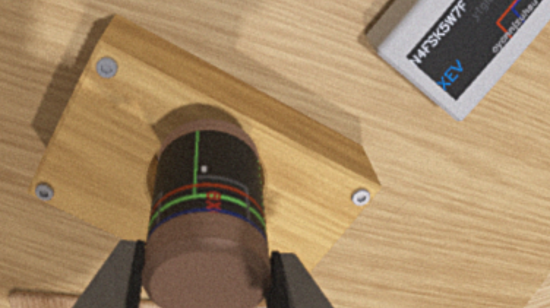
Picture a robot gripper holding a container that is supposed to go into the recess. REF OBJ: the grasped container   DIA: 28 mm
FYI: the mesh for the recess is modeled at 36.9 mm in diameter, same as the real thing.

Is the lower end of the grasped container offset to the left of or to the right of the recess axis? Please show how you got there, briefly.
Leading end at [208, 157], recess at [205, 184]
Gap along the axis ≈ 9.5 mm
Pushed straight in, it lands at [209, 140]
Its miss has a component of 2.7 px to the right
Scale that way ≈ 3.31 px/mm
Offset = 2.7 / 3.31 = 0.8 mm
Answer: right
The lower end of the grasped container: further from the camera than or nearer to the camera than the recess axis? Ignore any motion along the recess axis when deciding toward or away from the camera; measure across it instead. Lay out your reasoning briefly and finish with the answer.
Leading end at [208, 157], recess at [205, 184]
Gap along the axis ≈ 9.5 mm
Pushed straight in, it lands at [209, 140]
Its miss has a component of 44.0 px nearer to the camera
Scale that way ≈ 2.82 px/mm
Offset = 44.0 / 2.82 = 15.6 mm
Answer: nearer
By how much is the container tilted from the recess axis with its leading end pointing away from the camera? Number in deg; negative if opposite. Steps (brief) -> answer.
If it were straight, the container would be seen about 30° from end-on
It's seen about 36° from end-on
Its tail end leans 36 - 30 = 6° further from the camera, so its leading end points nearer to the camera
Answer: -6
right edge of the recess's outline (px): [264, 185]
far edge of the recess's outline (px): [204, 231]
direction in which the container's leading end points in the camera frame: [-0.01, -0.49, 0.87]
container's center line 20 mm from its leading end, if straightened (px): [208, 197]
